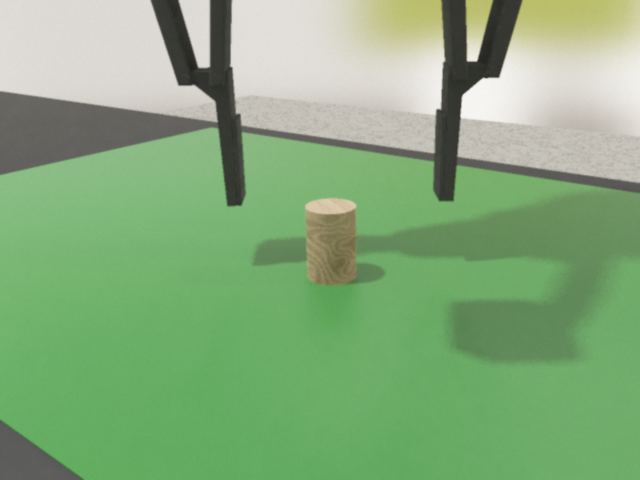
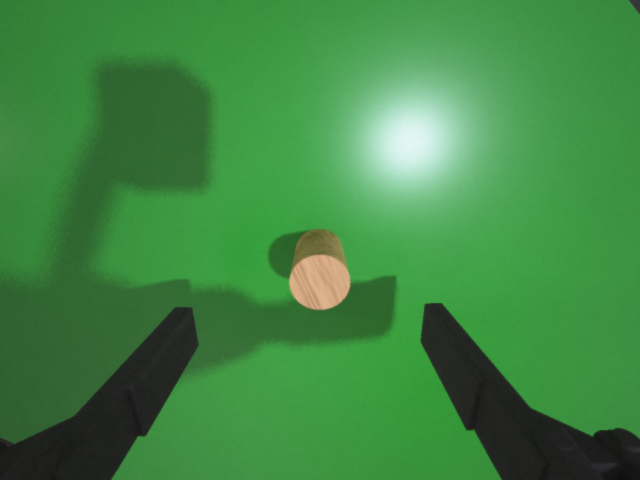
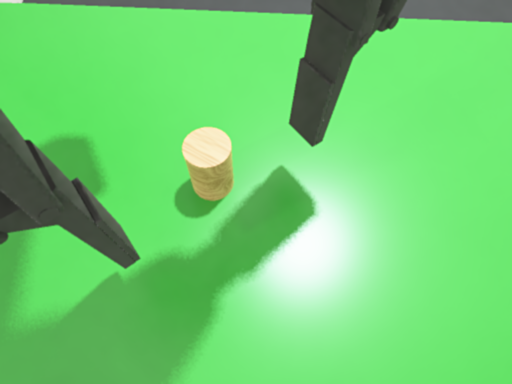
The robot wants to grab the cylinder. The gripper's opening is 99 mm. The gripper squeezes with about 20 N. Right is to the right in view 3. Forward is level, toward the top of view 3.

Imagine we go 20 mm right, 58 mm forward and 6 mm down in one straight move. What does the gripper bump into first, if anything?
The cylinder
